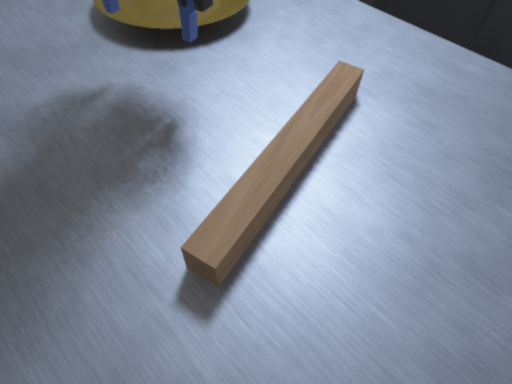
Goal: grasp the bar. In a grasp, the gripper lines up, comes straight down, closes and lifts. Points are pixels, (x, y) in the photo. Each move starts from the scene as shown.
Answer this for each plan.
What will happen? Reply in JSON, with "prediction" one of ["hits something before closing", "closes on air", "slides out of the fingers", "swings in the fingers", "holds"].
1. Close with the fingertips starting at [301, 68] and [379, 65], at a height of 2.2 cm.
{"prediction": "slides out of the fingers"}
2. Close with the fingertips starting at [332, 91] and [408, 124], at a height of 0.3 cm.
{"prediction": "hits something before closing"}
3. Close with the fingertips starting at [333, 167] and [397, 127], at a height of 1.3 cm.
{"prediction": "closes on air"}
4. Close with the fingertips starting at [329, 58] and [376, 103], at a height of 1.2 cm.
{"prediction": "slides out of the fingers"}
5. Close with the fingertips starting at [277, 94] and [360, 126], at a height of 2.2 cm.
{"prediction": "holds"}
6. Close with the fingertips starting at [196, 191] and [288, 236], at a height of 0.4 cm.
{"prediction": "holds"}
